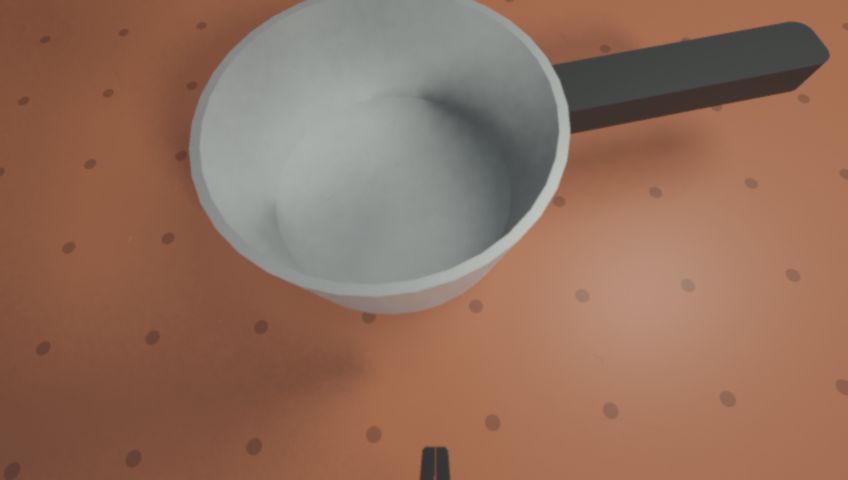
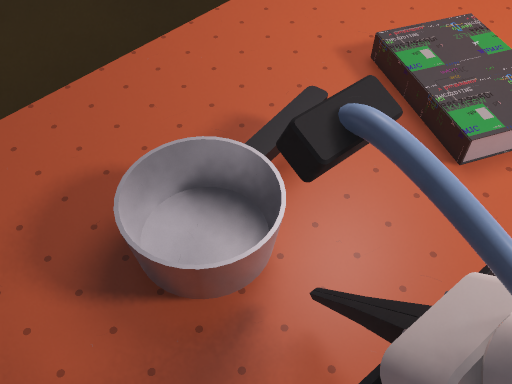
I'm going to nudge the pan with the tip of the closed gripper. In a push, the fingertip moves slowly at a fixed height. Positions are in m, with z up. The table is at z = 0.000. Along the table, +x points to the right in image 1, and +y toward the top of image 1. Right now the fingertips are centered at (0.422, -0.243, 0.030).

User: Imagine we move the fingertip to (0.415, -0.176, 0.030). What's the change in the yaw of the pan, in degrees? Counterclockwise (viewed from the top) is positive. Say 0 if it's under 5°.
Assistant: 0

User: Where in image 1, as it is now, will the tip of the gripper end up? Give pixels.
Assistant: (414, 242)

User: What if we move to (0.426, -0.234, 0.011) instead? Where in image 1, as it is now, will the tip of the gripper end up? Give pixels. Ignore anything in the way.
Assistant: (446, 419)
